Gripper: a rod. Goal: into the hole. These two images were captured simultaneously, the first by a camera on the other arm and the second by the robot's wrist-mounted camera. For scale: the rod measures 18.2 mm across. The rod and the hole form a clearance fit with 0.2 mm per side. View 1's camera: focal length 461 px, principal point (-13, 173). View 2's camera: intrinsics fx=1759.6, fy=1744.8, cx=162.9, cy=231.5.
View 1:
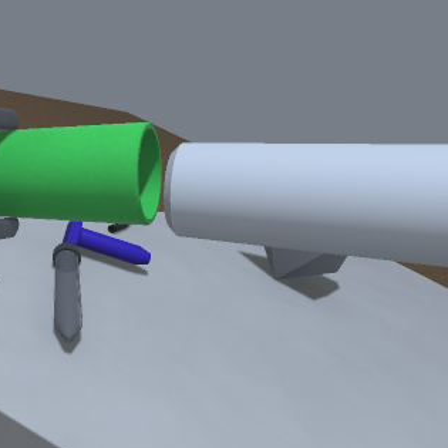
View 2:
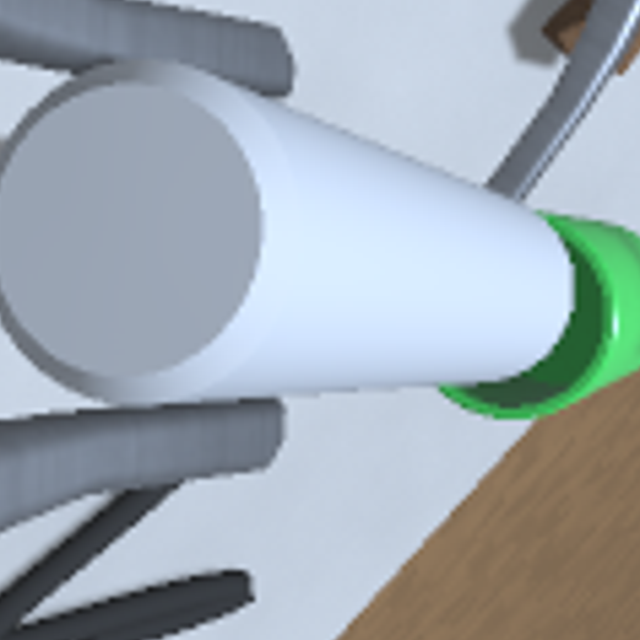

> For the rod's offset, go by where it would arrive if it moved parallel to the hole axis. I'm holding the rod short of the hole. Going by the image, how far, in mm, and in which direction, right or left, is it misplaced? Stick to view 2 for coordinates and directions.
1.9 mm, left
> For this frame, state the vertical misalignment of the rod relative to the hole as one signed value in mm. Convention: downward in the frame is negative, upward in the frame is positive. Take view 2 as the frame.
+2.6 mm
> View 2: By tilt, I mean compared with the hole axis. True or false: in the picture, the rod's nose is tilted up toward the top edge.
False
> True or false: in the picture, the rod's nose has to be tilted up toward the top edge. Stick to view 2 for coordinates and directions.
True
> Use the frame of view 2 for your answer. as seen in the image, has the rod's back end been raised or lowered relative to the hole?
it's been raised.
